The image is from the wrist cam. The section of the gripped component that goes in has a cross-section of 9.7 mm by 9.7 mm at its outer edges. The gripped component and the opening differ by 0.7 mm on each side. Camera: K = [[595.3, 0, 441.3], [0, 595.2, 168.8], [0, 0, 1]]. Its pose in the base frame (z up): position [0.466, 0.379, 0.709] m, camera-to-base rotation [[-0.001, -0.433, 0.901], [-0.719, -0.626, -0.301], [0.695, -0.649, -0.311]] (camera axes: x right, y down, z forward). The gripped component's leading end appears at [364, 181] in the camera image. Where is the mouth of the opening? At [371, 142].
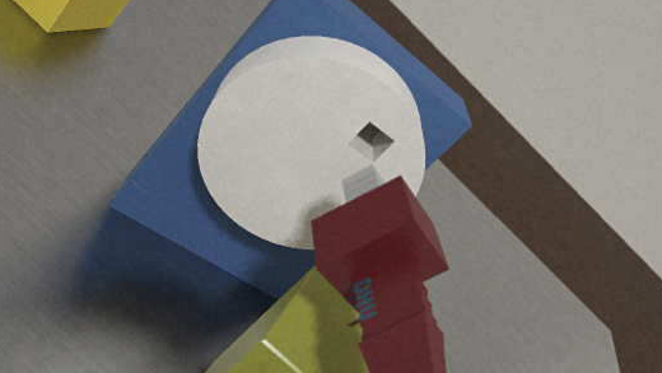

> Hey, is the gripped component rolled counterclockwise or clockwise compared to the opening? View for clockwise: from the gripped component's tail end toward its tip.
Clockwise

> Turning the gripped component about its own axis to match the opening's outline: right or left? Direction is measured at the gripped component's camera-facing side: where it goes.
Left
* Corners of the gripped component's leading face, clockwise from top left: [344, 178], [371, 164], [384, 183], [359, 197]

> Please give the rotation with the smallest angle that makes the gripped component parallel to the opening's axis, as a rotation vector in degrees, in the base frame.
[0, -1, -10]

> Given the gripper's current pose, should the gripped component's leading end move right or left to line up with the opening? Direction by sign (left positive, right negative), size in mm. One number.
-2.0

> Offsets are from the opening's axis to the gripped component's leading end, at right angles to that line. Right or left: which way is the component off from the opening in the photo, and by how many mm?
Left, 2.0 mm

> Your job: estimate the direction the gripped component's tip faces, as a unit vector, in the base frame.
[0.95, 0.33, -0.01]

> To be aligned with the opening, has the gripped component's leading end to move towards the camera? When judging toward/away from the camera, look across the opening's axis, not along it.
No

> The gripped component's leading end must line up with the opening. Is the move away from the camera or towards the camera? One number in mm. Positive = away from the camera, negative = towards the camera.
4.1
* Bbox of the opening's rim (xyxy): [347, 121, 395, 163]

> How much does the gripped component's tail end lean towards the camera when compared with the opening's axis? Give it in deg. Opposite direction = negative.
-6

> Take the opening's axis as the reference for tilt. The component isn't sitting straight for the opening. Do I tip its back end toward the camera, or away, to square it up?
Toward

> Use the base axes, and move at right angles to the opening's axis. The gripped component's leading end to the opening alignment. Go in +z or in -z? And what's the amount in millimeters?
1.8 mm -z
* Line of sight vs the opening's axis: 29 degrees

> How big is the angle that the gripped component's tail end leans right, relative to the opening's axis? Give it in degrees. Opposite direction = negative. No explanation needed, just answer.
8

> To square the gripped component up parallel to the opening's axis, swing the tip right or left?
Right
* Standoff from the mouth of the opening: 29.8 mm
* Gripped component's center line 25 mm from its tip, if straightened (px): [364, 235]
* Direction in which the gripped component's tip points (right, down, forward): [-0.24, -0.61, 0.76]
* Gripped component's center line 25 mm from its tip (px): [379, 243]
